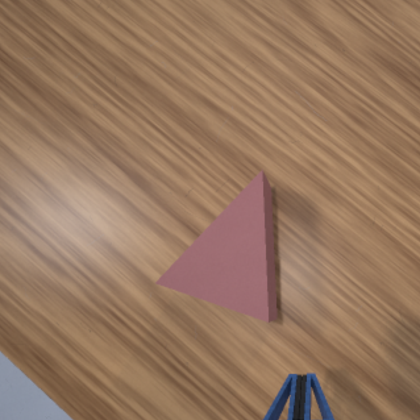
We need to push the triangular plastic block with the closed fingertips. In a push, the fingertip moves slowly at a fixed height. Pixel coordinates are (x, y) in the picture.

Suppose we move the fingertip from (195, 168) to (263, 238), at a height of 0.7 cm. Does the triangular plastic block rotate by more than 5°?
Yes
